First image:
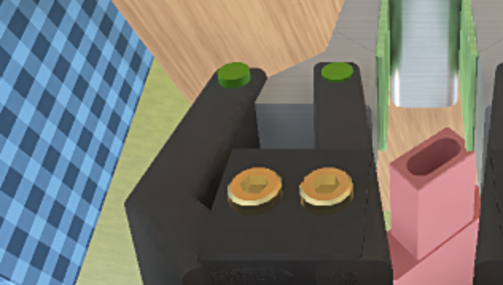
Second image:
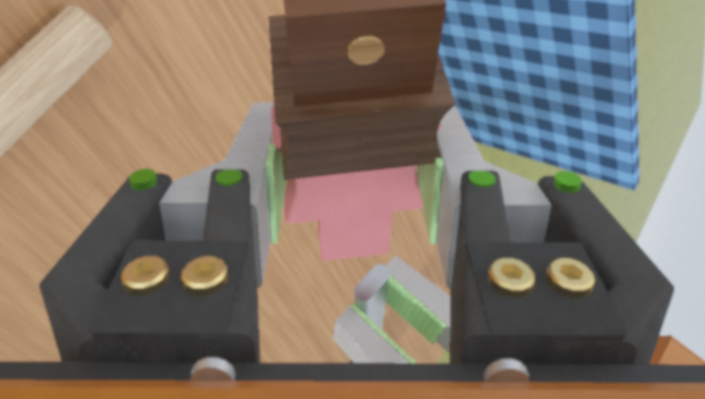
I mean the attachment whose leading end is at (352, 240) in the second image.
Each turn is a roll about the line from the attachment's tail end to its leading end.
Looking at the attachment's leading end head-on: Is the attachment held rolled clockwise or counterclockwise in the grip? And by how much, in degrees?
8 degrees clockwise

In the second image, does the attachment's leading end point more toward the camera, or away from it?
away

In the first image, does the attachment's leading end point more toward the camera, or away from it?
toward
